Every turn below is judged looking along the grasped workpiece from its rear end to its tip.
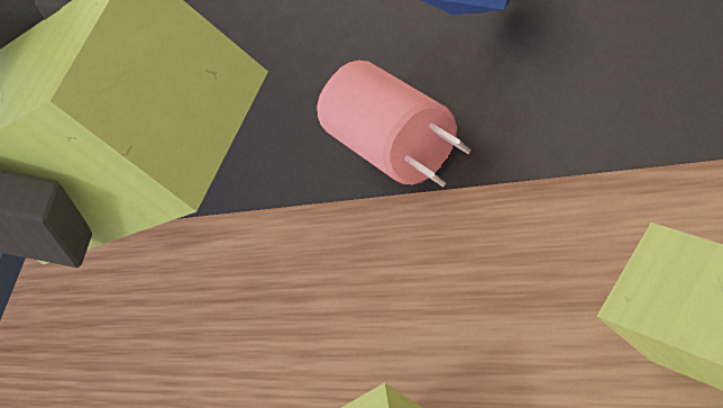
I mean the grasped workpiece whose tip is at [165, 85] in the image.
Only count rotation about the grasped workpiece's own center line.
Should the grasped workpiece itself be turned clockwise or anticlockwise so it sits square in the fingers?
clockwise
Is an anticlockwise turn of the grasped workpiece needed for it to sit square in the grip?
no
